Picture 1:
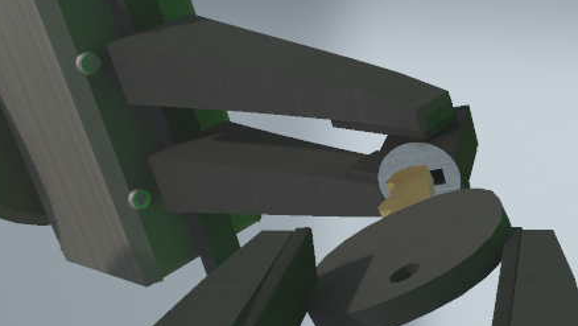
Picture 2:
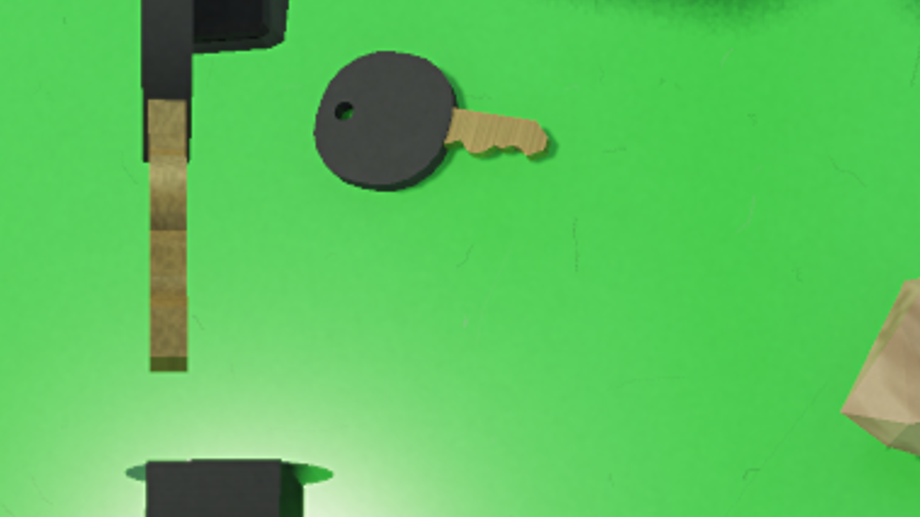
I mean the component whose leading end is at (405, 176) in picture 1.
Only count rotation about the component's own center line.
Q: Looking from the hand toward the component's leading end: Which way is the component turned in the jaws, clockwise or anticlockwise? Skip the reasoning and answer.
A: Anticlockwise
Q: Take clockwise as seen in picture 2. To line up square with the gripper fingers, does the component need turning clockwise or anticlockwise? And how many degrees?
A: Anticlockwise, 21.7°
